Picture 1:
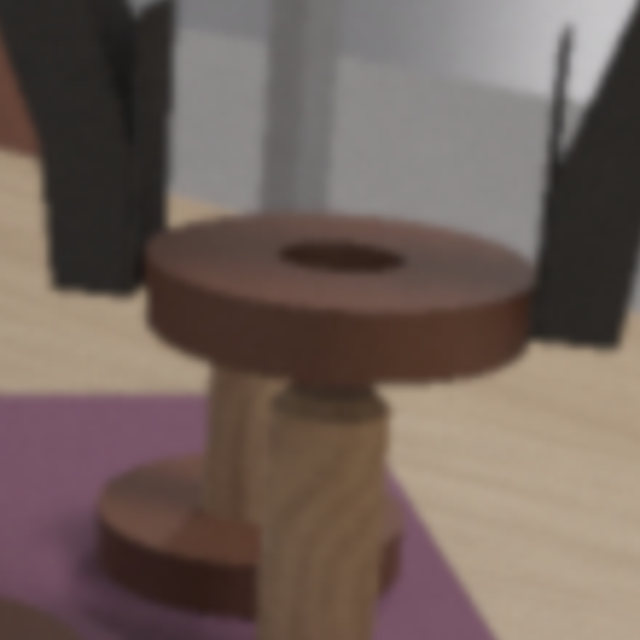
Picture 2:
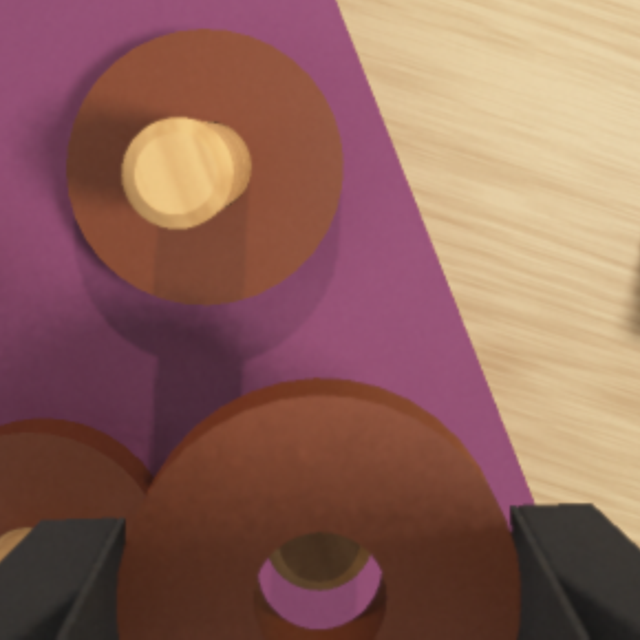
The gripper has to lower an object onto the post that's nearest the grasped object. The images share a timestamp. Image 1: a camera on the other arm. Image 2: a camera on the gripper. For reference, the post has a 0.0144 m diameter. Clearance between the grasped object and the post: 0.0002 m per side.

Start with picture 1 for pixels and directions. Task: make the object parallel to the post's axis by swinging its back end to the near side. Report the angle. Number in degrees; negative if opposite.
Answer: 0
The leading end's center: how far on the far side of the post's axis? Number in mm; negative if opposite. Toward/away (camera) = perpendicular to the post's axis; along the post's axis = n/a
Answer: -0.1
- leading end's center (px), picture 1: (336, 328)
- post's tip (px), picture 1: (332, 388)
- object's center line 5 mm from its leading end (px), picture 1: (339, 287)
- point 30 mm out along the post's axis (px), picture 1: (350, 135)
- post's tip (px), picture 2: (319, 540)
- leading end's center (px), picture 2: (319, 566)
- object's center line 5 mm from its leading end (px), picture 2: (320, 585)
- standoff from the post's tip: 7.4 mm
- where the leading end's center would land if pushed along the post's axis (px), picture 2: (319, 541)
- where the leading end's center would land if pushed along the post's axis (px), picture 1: (332, 388)
